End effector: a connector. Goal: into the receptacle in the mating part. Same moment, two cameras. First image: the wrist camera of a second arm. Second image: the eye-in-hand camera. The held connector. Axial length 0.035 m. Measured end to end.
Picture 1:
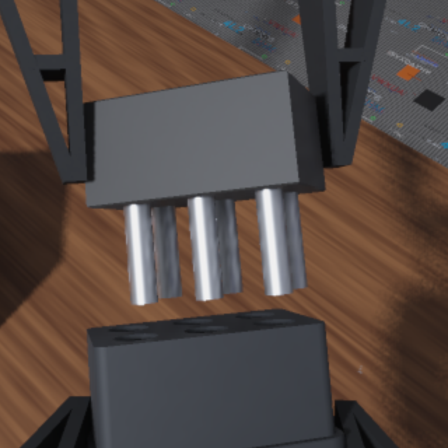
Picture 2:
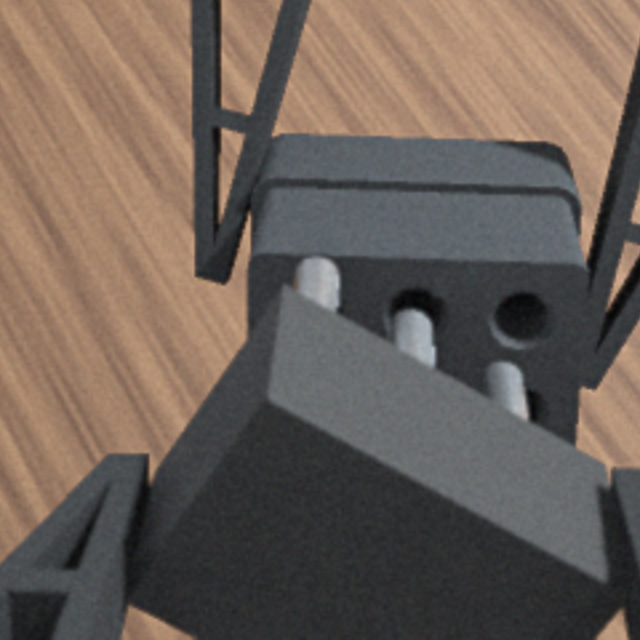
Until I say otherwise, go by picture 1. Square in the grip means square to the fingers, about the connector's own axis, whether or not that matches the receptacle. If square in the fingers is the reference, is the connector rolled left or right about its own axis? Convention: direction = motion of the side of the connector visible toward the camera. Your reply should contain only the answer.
left

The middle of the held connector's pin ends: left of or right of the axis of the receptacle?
right

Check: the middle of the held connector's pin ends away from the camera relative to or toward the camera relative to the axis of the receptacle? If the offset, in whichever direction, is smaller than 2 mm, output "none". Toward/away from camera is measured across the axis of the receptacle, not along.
none

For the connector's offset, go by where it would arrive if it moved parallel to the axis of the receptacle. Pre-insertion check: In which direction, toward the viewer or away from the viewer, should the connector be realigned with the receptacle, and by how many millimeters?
Away from the viewer, 1.2 mm

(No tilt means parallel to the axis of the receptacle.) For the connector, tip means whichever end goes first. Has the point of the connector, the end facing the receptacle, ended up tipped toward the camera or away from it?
Toward the camera

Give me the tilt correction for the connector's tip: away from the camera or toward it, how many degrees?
Away from the camera, 2°

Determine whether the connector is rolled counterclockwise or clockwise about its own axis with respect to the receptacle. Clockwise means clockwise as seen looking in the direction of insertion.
clockwise
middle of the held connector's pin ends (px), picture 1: (220, 295)
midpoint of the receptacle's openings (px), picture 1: (199, 325)
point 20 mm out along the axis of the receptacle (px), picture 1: (190, 212)
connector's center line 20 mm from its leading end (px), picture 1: (210, 182)
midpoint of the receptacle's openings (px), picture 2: (414, 362)
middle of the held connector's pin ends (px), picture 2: (380, 369)
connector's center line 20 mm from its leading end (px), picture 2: (378, 485)
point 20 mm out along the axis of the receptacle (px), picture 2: (416, 468)
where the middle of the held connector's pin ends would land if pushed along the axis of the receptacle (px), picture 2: (381, 345)
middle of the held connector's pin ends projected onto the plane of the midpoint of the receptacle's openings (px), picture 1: (222, 324)
